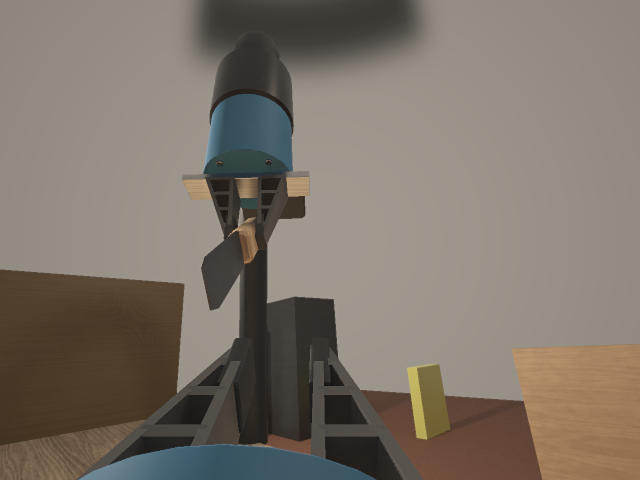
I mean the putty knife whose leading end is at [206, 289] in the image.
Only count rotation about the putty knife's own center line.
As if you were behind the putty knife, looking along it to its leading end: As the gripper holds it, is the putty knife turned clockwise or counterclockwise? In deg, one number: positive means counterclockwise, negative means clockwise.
-5.5
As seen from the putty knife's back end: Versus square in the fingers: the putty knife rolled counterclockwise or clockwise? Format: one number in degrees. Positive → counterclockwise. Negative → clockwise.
-5.5
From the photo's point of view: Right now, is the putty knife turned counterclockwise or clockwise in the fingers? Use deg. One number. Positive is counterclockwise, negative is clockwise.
5.5
